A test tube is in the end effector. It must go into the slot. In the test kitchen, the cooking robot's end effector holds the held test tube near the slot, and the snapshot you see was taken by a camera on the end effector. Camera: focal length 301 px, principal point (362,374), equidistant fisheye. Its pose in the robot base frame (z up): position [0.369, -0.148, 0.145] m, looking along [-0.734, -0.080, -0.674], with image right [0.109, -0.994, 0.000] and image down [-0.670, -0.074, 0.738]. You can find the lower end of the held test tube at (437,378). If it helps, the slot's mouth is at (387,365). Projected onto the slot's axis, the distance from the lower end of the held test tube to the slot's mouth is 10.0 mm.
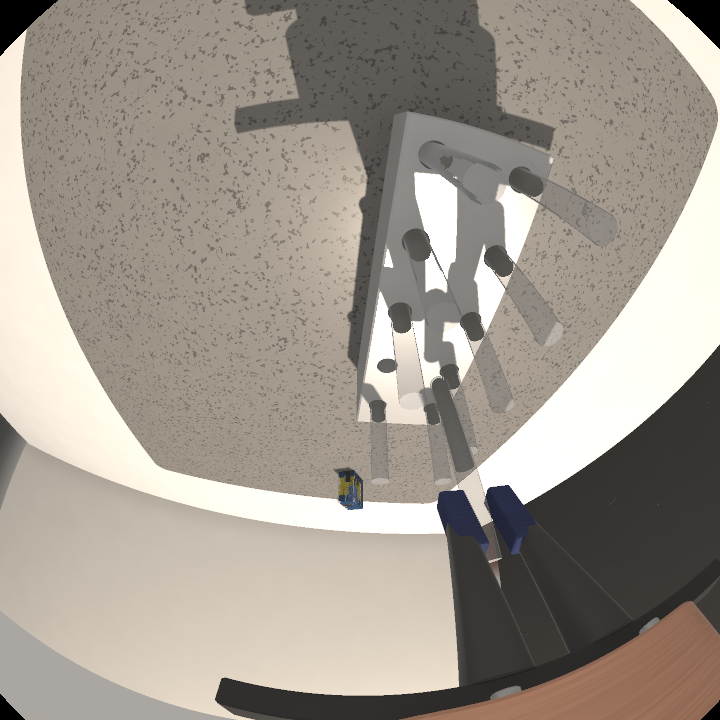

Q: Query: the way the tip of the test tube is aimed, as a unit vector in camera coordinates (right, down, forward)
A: [-0.07, -0.70, 0.71]
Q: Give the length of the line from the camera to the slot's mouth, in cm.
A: 14.6 cm
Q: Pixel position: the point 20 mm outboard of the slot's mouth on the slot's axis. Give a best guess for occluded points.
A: (389,398)
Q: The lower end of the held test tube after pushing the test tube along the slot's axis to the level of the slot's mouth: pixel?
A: (433,363)
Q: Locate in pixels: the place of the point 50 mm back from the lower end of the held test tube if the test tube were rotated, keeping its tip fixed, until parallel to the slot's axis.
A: (455,479)
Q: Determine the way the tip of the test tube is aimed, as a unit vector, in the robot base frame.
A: [-0.06, 0.07, -1.00]
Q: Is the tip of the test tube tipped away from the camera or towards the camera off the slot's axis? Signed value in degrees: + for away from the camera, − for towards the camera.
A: 1.9
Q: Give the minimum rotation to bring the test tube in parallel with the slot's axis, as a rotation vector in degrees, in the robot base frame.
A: [-4, -3, 0]
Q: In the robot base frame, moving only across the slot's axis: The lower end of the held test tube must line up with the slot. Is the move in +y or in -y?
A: +y
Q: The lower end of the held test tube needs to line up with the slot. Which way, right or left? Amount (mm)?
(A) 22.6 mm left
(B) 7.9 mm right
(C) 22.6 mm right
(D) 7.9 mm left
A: A
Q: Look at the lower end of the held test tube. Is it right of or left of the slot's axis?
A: right
